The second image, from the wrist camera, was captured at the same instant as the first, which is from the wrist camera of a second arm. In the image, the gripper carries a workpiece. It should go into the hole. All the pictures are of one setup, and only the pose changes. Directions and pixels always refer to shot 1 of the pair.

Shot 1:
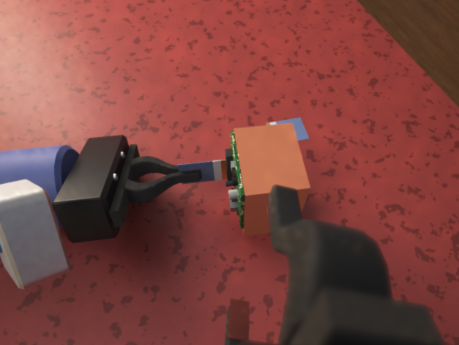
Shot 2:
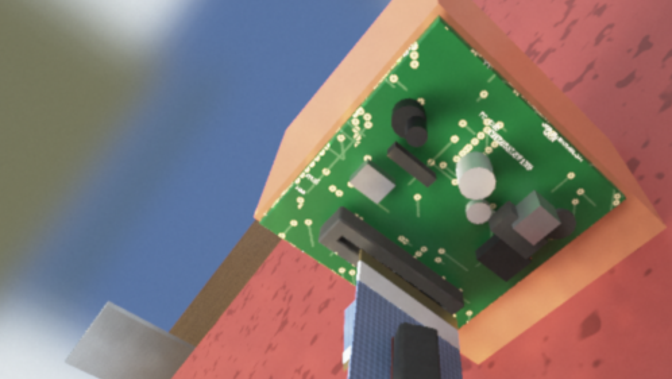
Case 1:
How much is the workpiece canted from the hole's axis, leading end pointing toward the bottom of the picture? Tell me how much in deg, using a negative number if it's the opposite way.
0

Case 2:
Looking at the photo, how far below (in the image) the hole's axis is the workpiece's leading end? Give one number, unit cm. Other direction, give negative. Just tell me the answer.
0.3

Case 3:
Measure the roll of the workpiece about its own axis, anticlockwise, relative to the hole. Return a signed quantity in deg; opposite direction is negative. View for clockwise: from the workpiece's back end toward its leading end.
-2

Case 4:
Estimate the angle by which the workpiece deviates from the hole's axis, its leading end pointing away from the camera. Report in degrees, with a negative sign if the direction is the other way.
0
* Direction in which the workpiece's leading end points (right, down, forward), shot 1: [0.99, -0.12, 0.12]

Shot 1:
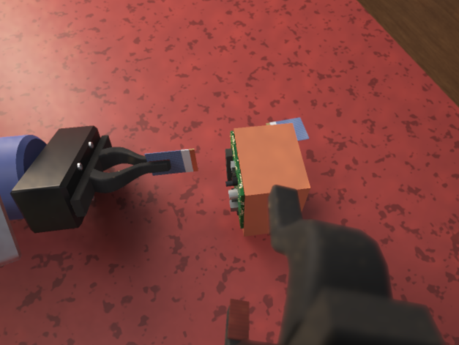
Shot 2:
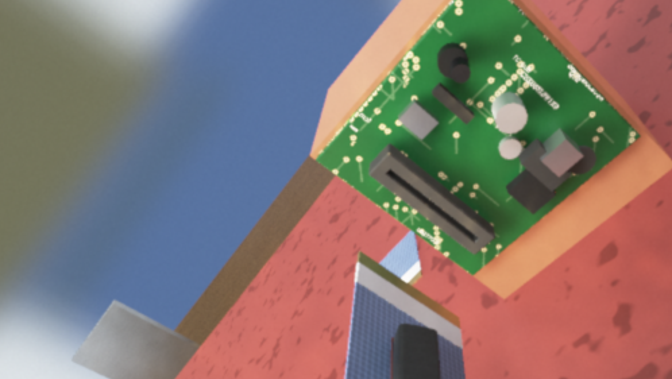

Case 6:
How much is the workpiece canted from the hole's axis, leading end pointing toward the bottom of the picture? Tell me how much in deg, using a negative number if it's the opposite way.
0

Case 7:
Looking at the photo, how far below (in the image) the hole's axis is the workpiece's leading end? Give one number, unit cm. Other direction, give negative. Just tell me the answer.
-0.7

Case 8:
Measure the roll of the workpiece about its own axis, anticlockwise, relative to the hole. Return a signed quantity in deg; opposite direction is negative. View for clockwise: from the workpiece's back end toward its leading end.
1

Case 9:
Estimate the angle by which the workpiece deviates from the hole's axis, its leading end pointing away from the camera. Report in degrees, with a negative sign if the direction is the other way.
0
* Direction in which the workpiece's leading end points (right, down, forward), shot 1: [0.98, -0.12, 0.12]

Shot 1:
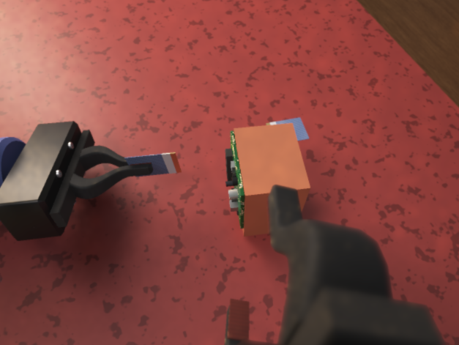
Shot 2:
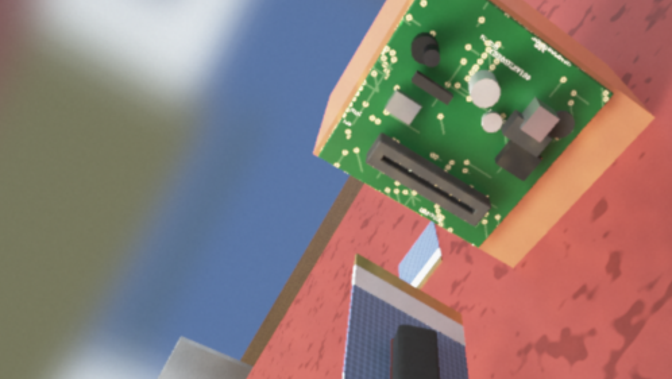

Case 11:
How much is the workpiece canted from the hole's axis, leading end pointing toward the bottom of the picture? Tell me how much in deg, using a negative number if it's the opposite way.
0

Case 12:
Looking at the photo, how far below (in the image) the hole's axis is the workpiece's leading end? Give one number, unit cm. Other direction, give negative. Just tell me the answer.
-0.7

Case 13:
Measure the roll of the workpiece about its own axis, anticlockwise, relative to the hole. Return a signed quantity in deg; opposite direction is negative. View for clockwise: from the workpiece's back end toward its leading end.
-4

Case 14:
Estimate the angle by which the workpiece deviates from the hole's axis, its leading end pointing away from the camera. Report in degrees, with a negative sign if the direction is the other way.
-1
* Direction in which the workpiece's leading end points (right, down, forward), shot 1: [0.99, -0.12, 0.10]

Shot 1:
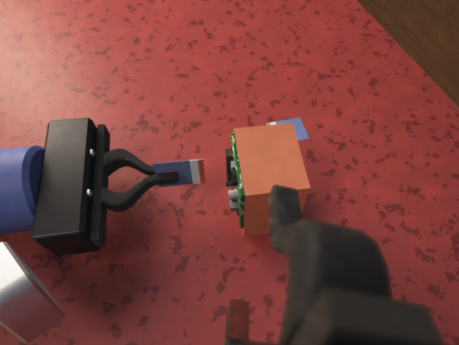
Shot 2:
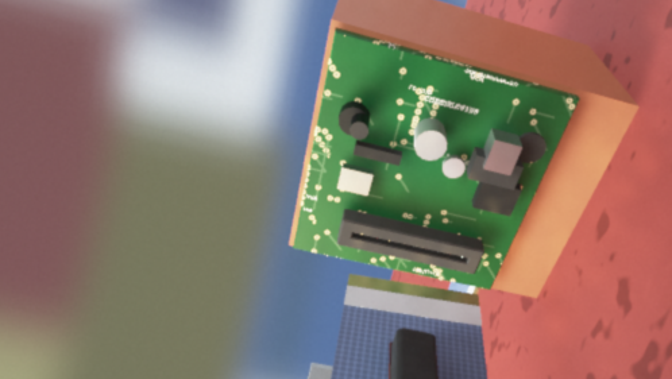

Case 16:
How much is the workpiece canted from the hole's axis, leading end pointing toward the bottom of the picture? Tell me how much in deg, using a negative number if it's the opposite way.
1

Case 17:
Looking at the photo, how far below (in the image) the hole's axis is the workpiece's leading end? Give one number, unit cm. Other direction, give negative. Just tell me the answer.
0.2

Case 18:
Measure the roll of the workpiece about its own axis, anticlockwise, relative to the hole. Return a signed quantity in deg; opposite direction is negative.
5

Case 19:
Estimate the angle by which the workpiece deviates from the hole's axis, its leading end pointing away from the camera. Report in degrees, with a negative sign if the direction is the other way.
2
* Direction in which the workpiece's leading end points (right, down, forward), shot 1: [0.98, -0.11, 0.15]

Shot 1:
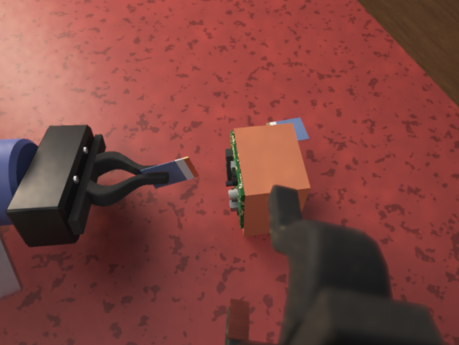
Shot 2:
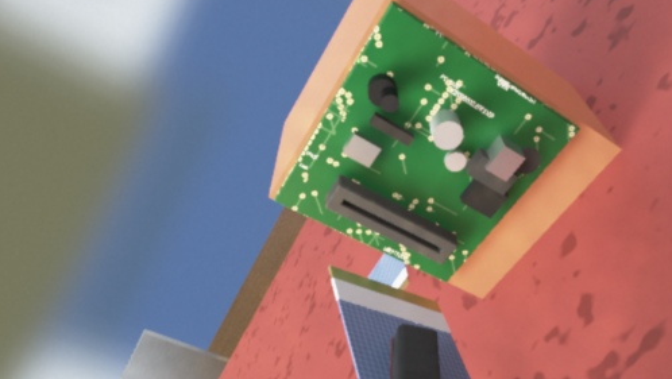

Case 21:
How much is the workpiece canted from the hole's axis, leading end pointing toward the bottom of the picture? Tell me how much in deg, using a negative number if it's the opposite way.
-9

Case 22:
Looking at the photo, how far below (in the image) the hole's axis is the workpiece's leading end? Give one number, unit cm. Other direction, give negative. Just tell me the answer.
-0.2

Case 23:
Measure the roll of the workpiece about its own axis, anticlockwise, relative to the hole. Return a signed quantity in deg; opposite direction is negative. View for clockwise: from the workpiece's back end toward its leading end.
-1

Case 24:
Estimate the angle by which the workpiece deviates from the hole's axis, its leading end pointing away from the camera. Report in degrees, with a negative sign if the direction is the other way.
-7
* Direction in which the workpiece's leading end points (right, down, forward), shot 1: [0.96, -0.27, -0.02]
